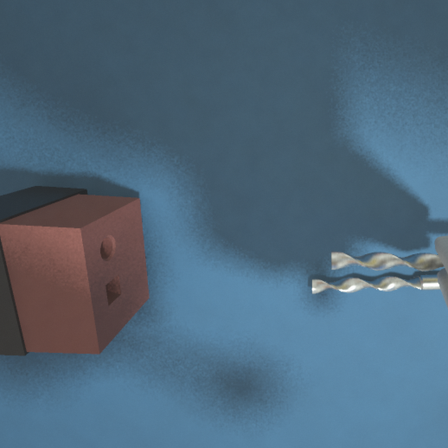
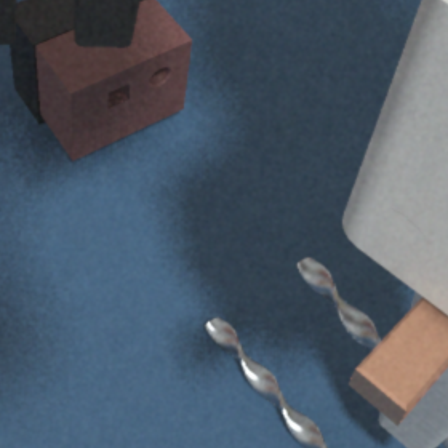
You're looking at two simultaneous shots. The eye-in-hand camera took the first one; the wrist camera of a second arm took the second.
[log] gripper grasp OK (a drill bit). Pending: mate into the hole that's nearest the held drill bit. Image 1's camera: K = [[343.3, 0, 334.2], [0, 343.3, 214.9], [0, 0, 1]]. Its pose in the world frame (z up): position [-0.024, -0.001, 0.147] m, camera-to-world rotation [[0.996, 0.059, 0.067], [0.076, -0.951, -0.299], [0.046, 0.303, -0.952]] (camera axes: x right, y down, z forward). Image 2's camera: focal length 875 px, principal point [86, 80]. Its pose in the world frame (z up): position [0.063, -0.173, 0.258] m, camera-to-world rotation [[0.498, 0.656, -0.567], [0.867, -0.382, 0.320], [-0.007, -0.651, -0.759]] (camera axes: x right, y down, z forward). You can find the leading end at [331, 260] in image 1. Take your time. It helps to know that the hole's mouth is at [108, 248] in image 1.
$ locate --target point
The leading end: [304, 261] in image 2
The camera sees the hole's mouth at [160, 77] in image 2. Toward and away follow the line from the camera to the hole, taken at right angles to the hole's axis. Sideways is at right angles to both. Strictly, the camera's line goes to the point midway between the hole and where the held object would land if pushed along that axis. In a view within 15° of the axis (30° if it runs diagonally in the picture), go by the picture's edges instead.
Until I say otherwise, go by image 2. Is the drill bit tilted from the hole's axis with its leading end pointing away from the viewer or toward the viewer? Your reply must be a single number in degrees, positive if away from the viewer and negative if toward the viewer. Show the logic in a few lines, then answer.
If it were straight, the drill bit would be seen about 73° from end-on
It's seen about 75° from end-on
Its back end leans 75 - 73 = 2° away from the viewer, so its leading end points toward the viewer
Final answer: -2
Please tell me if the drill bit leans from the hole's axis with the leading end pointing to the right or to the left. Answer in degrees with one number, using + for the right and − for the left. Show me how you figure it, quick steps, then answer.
Leading end at [304, 261]
20 mm back along its center line: [351, 316]
If it were straight, that would be at [349, 316]
The difference has a component of 1.2 px to the right
At about 3.57 px/mm, that's 1.2 / 3.57 = 0.3 mm
Its back end leans asin(0.3 / 20) = 1° that way, so its leading end points to the left
Final answer: -1
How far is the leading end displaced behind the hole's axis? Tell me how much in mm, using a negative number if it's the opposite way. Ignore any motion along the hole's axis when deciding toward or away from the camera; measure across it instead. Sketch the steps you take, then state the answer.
Image 2: leading end at [304, 261], hole at [160, 77]
Image 1: leading end at [331, 260], hole at [108, 248]
Let g be the gap along the axis, d the offset away from image 2's camera, and s the offset to the right in image 2
s ≈ -2.2 mm
In image 2 it looks 68.4 mm out along the axis: 0.85 g + 0.52 d = 68.4
In image 1 it looks 0.4 mm across the axis (down is positive): -0.79 d - 0.62 s = 0.4
Solving: g = 79.7 mm, d = 1.2 mm
Final answer: 1.2
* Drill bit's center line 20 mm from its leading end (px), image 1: [383, 261]
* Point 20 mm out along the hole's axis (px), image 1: [166, 251]
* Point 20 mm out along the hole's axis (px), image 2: [193, 116]
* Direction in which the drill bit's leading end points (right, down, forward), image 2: [-0.52, -0.66, 0.54]
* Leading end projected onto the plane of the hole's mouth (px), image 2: [156, 82]
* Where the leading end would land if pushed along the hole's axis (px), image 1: [112, 249]
